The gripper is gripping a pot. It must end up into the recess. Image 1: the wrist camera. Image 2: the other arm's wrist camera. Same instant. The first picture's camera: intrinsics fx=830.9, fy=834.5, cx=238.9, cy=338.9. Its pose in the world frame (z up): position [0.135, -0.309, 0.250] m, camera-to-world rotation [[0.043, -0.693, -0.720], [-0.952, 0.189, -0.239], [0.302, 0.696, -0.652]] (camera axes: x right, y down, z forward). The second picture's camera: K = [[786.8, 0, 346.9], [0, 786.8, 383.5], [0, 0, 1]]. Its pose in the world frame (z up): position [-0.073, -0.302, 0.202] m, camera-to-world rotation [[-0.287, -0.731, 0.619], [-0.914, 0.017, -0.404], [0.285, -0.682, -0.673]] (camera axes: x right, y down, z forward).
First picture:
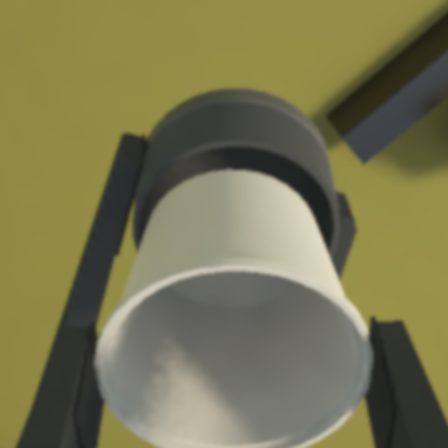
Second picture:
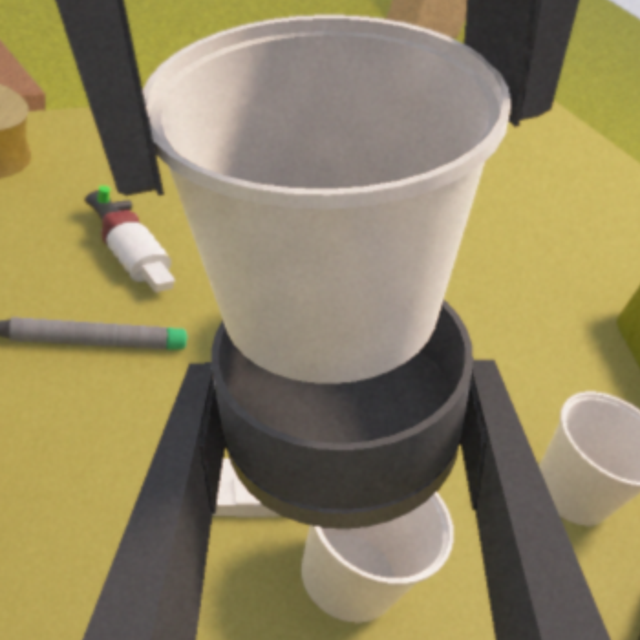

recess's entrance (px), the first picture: (236, 233)
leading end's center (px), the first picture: (231, 244)
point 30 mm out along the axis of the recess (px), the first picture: (238, 324)
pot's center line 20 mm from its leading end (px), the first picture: (232, 306)
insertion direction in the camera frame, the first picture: [-0.02, -0.69, 0.73]
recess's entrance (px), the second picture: (342, 347)
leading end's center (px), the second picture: (330, 305)
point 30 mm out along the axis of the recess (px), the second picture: (340, 203)
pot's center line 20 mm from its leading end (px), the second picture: (328, 207)
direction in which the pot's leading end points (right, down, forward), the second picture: [0.00, 0.68, 0.73]
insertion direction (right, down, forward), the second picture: [0.00, 0.68, 0.73]
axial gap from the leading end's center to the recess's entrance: 7.8 mm
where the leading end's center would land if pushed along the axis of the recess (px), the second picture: (331, 338)
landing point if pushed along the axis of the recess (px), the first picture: (231, 222)
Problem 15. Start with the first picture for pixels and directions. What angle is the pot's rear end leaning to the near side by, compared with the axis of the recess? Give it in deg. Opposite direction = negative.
0
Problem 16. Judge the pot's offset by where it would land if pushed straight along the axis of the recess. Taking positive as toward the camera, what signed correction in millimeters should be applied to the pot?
-2.8 mm
